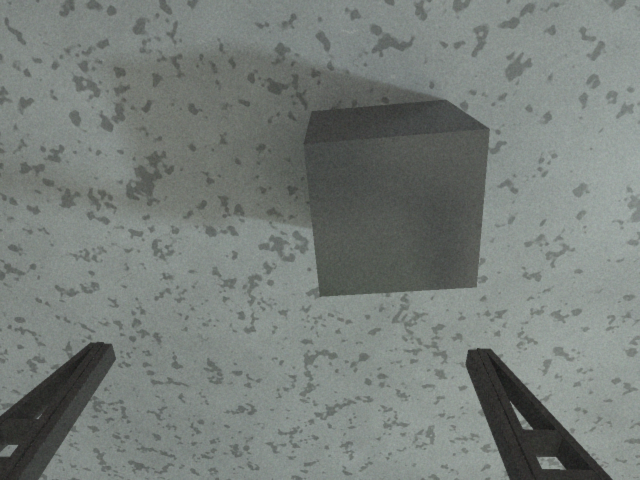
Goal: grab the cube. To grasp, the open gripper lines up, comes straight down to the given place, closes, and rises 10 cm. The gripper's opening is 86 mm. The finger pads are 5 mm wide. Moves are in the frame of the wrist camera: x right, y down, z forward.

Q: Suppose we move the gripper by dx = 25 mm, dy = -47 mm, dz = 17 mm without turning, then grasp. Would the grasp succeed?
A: Yes

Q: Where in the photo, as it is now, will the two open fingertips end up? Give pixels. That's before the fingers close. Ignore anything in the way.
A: (231, 170) and (534, 172)

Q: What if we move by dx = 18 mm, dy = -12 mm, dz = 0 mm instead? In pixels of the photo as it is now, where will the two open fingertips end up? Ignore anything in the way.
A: (187, 302) and (539, 307)

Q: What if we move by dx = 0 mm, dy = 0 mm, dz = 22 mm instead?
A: (149, 330) and (440, 335)
